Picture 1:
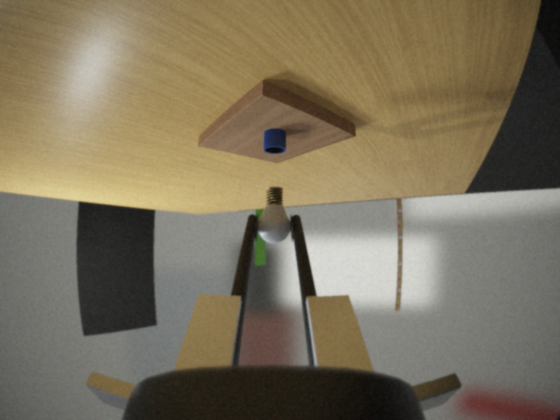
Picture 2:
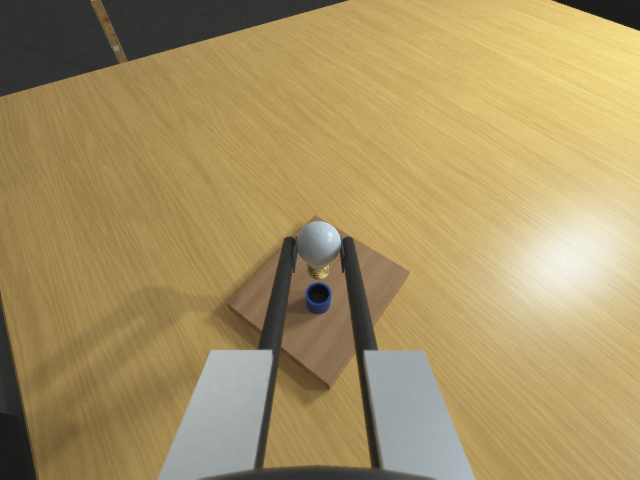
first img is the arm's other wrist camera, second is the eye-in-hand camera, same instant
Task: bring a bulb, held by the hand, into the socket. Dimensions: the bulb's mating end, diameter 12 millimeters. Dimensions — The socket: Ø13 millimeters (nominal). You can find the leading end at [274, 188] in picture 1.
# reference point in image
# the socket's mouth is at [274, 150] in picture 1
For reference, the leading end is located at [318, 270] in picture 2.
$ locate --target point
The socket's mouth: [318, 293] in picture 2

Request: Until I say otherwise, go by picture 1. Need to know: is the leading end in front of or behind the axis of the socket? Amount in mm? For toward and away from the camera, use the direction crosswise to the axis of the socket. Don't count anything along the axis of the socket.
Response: 0.1 mm behind
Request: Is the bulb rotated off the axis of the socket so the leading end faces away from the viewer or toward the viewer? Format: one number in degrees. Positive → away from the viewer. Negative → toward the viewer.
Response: 0.0
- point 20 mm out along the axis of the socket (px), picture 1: [274, 178]
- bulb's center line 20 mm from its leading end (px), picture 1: [274, 218]
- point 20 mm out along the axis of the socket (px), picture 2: [318, 277]
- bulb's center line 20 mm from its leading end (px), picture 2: [318, 250]
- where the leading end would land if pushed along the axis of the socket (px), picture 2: [318, 293]
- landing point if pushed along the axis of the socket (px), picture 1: [275, 150]
